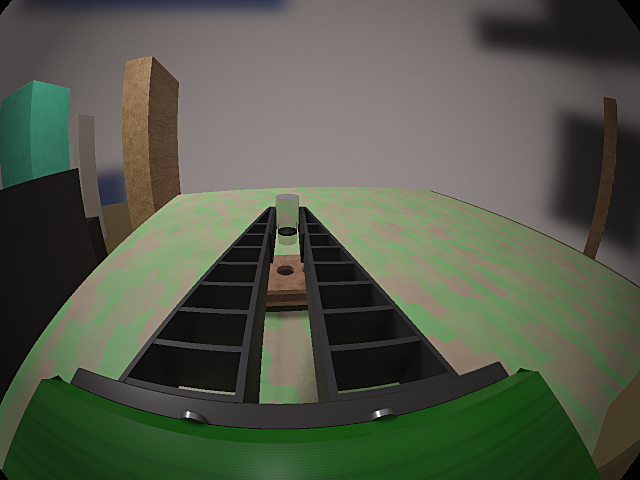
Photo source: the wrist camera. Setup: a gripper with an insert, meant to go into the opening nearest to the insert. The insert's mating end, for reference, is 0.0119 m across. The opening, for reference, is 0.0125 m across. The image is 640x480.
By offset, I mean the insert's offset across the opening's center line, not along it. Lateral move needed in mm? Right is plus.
-1.6 mm
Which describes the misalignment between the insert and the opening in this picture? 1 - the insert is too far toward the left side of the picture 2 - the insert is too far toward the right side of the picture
2
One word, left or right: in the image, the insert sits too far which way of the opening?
right
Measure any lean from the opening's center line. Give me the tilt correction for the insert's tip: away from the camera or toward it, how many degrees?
Away from the camera, 4°
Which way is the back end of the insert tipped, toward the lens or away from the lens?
Away from the lens
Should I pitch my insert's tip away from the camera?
Yes.
